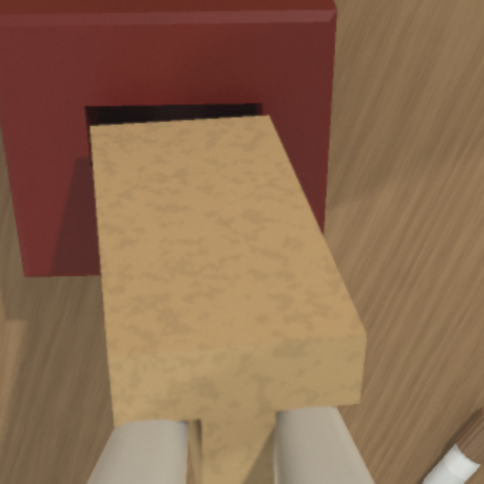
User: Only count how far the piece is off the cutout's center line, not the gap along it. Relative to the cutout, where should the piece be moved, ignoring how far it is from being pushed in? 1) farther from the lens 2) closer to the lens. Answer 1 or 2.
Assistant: 1
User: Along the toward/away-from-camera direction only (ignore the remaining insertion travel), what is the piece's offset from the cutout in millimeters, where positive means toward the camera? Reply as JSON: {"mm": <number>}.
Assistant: {"mm": 1}
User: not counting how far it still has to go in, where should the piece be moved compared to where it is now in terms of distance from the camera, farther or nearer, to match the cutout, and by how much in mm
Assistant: farther, 1 mm
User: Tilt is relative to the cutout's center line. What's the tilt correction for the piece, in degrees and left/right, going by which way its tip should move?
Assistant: 7° right
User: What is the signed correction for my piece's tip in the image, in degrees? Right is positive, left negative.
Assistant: 7°
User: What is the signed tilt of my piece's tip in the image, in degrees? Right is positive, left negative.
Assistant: -7°
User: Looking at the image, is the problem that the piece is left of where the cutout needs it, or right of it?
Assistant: It's right of it.
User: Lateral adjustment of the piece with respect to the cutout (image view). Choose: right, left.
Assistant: Left
